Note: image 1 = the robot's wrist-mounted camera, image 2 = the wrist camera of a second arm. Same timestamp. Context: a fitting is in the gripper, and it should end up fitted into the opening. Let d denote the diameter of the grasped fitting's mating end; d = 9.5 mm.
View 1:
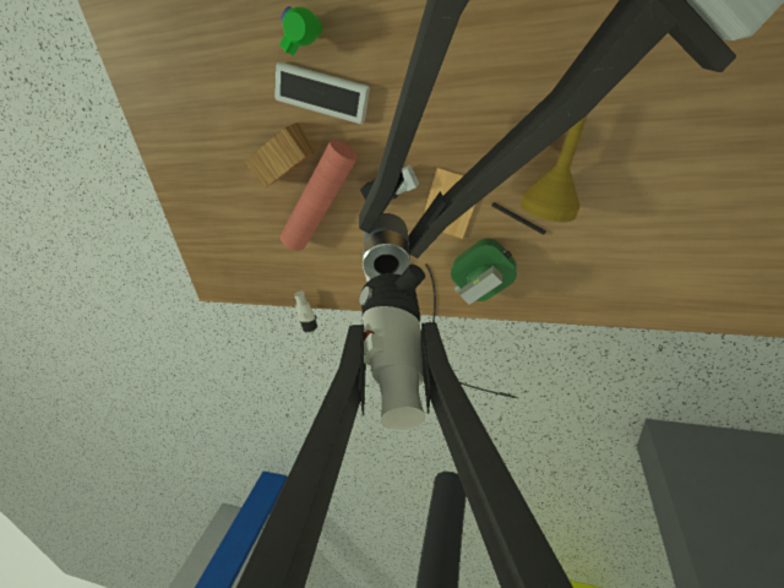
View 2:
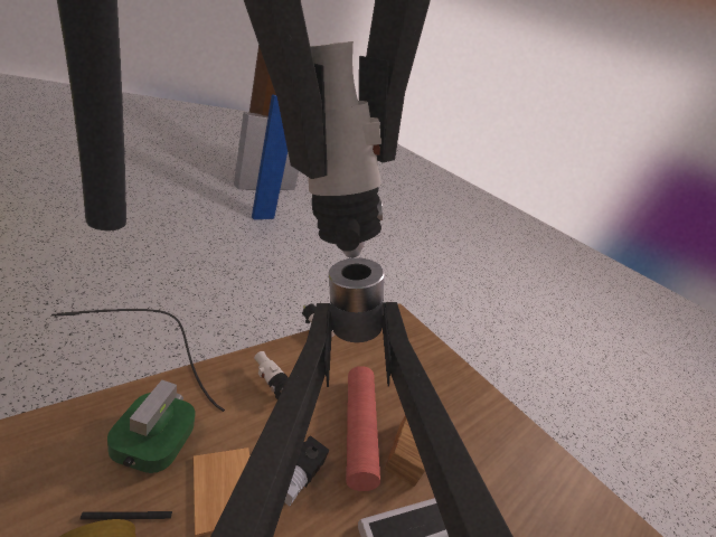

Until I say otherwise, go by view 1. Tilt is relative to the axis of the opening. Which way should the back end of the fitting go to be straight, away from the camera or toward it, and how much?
Toward the camera, 3 degrees.
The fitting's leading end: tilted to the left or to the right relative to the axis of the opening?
Left
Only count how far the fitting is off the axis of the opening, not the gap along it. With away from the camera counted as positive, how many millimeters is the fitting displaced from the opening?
2.0 mm
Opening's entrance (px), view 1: (386, 264)
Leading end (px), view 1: (386, 278)
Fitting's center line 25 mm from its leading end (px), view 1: (392, 326)
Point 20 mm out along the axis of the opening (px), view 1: (387, 297)
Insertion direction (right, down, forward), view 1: [-0.01, -0.66, 0.75]
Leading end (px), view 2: (352, 254)
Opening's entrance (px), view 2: (356, 271)
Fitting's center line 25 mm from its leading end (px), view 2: (344, 181)
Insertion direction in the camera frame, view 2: [0.02, 0.83, 0.55]
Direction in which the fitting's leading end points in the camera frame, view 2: [0.10, 0.84, 0.54]
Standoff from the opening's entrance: 6.0 mm
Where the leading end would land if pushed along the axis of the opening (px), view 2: (353, 268)
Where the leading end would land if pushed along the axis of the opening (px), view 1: (386, 269)
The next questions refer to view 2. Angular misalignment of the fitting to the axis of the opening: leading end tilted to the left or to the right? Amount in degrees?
Right, 5°
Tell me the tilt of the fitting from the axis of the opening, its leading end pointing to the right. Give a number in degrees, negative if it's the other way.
5
